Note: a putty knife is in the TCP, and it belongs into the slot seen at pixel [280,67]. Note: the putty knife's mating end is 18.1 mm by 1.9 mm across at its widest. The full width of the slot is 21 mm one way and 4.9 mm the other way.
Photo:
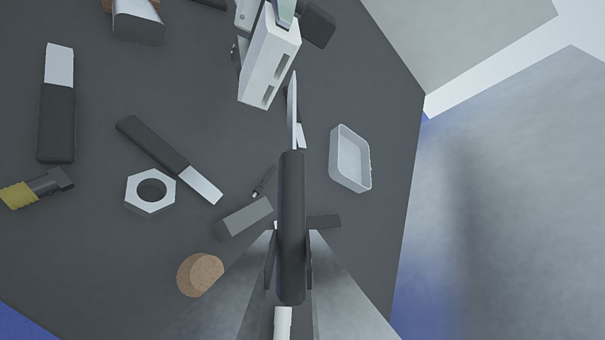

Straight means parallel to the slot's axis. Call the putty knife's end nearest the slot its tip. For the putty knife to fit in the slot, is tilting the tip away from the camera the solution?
Yes
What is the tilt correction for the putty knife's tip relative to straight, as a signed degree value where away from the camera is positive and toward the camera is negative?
+20.2°
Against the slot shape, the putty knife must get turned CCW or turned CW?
CW
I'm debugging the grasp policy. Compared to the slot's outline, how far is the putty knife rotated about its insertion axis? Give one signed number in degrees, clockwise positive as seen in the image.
-15.5°
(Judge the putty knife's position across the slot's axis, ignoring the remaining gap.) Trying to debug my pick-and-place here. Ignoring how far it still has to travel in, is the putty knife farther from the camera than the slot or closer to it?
Closer
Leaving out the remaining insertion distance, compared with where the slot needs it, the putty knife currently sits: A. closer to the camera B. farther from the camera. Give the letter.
A
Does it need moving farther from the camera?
Yes.
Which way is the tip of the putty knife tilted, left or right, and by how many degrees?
Right, 5.6 degrees
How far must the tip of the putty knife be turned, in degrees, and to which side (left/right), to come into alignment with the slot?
5.6 degrees, left
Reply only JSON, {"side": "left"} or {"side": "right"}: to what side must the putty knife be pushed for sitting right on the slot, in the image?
{"side": "left"}
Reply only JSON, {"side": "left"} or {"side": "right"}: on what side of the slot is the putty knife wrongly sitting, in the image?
{"side": "right"}
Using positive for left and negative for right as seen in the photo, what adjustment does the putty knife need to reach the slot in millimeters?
+6.3 mm
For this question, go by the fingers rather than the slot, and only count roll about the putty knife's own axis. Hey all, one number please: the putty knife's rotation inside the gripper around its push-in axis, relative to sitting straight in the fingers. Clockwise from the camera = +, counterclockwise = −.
14.2°
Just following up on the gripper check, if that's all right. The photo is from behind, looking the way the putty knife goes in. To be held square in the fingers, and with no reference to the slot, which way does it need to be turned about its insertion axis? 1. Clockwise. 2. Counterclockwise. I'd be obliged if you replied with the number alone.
2
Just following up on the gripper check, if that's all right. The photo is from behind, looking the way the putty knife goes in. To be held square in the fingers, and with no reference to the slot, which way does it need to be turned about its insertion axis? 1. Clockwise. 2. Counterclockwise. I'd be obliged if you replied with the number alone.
2
